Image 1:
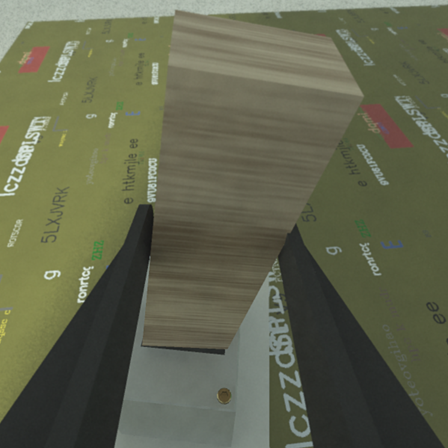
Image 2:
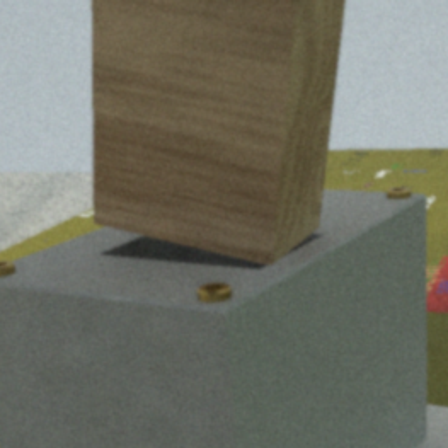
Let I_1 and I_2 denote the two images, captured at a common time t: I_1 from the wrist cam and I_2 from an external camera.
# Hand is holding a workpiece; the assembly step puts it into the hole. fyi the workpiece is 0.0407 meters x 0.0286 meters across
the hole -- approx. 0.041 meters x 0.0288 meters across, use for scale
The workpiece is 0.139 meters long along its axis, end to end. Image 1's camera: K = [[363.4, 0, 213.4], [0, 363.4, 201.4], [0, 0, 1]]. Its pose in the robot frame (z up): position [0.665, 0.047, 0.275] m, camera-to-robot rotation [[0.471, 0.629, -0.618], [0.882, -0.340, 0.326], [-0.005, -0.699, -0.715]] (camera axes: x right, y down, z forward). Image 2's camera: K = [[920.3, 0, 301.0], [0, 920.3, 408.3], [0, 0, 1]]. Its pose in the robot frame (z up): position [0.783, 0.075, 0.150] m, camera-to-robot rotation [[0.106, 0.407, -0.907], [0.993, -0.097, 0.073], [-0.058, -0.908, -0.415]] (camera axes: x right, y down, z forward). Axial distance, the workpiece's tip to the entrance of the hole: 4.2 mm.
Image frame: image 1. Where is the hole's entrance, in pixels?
[186, 322]

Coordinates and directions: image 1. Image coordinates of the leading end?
[186, 318]

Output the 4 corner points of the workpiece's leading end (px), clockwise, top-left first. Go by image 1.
[148, 290], [224, 295], [227, 349], [142, 345]

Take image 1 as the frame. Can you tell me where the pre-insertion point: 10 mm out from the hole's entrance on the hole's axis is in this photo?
[185, 313]

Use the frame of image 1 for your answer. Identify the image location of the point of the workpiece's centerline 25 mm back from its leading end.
[193, 294]

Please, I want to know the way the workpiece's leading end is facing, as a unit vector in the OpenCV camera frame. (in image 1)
[-0.18, 0.67, 0.72]

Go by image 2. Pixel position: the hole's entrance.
[212, 244]

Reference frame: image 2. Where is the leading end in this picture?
[209, 225]

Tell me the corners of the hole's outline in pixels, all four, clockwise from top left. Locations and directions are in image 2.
[96, 254], [173, 223], [324, 234], [259, 269]

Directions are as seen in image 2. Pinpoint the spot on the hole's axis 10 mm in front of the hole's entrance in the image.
[207, 198]

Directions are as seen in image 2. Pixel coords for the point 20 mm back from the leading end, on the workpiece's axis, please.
[215, 132]

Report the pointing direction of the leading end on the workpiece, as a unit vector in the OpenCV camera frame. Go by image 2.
[-0.10, 0.86, 0.49]

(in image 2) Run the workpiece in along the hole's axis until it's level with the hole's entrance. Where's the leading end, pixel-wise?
[211, 244]

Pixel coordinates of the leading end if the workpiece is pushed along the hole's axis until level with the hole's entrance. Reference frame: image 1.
[186, 322]

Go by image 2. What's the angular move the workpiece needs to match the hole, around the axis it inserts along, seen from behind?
7 degrees clockwise

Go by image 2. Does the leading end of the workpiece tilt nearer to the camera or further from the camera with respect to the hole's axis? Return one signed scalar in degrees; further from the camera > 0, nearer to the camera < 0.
+6
